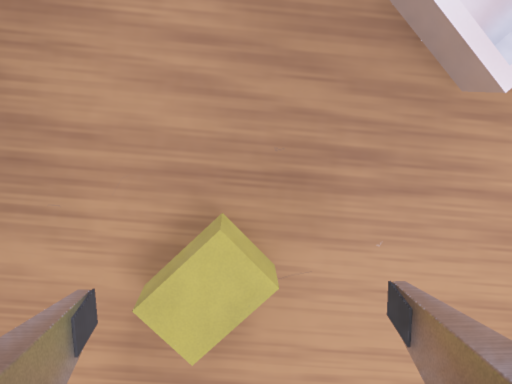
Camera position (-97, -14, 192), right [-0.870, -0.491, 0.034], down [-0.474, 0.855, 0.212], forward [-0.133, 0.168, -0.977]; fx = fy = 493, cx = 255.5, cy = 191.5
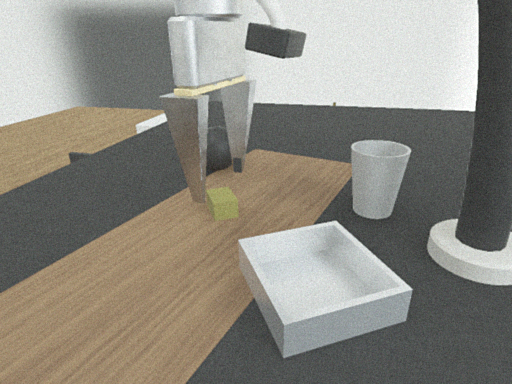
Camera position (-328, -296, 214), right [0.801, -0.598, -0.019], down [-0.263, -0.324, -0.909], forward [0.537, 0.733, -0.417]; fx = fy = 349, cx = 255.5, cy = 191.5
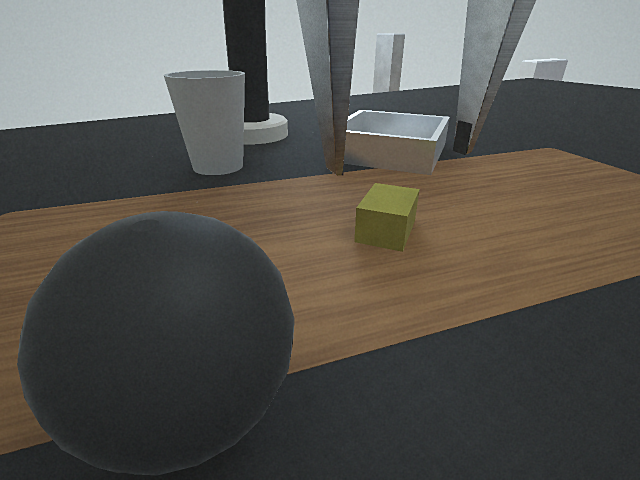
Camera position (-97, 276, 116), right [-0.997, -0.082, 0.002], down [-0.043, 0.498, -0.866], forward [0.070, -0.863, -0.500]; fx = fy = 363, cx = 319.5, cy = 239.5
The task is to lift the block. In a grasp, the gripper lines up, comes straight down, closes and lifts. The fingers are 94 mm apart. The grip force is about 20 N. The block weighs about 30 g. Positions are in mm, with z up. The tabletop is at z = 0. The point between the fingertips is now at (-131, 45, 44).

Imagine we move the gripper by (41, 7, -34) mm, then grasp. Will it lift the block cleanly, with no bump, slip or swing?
No

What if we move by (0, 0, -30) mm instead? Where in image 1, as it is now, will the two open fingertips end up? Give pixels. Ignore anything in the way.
(119, 271) and (364, 264)

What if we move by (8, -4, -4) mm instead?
(81, 280) and (368, 273)

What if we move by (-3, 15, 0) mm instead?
(83, 348) and (369, 339)

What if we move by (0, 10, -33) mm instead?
(109, 290) and (348, 283)
